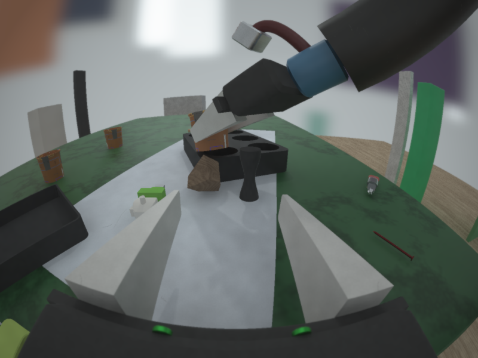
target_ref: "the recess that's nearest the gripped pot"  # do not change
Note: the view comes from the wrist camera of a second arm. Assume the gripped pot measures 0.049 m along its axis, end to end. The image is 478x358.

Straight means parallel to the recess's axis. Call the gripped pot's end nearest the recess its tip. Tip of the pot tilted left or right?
Right

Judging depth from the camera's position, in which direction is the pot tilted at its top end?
Away from the camera's position

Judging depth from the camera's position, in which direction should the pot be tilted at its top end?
Toward the camera's position

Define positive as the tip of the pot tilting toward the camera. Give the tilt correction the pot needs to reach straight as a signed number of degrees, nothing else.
-10

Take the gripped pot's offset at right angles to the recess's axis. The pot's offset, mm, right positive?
-10.8 mm
